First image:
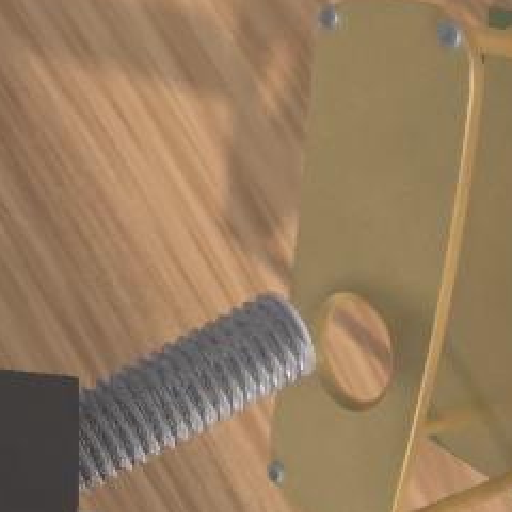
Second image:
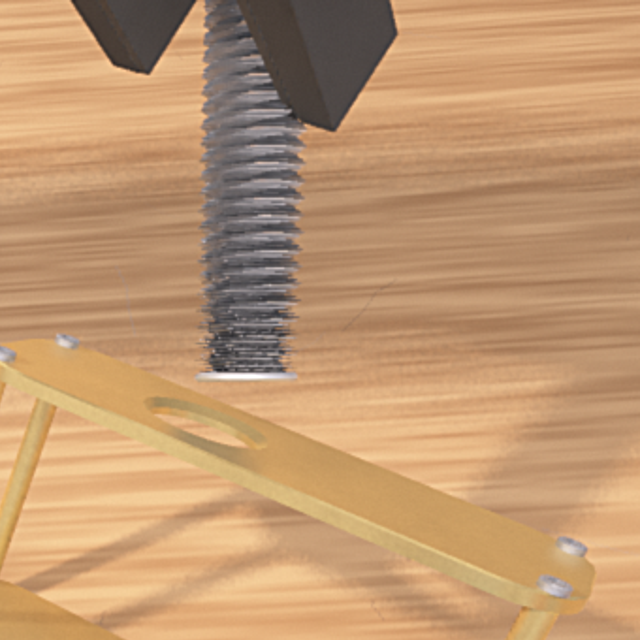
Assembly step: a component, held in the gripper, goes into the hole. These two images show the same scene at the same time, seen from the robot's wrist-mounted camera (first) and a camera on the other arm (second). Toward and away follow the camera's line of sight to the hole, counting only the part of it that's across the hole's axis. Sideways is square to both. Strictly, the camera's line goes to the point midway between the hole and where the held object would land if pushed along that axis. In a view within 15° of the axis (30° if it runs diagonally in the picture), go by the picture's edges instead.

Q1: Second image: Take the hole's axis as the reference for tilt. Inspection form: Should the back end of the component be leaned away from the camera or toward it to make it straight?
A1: The back end should be leaned 12° toward the camera.

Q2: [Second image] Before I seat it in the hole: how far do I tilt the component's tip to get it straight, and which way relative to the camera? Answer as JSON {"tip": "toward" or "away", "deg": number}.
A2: {"tip": "away", "deg": 12}

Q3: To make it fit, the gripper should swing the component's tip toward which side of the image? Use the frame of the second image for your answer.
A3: Left

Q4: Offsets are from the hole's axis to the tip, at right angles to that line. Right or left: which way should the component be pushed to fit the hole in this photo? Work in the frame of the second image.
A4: It should be pushed to the left.

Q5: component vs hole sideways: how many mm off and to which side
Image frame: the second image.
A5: 4.1 mm, right

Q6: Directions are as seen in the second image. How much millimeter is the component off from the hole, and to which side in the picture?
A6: 4.1 mm to the right

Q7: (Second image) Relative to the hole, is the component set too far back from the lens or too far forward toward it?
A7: Too far back from the lens, 9.6 mm.

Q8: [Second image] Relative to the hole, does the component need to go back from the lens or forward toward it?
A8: Forward toward the lens, 9.6 mm.
